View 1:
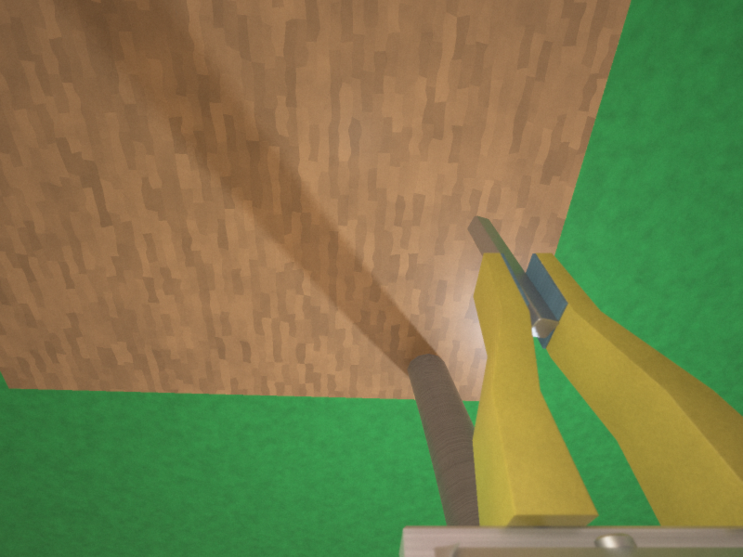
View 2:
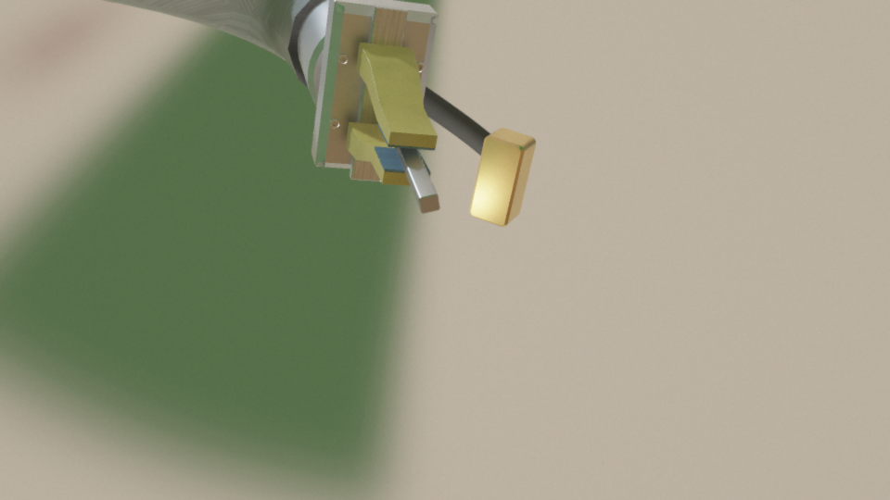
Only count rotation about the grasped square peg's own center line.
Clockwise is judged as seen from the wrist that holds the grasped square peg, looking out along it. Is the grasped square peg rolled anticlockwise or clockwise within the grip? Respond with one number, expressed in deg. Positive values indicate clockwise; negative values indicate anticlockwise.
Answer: +19
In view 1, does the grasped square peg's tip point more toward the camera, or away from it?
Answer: away
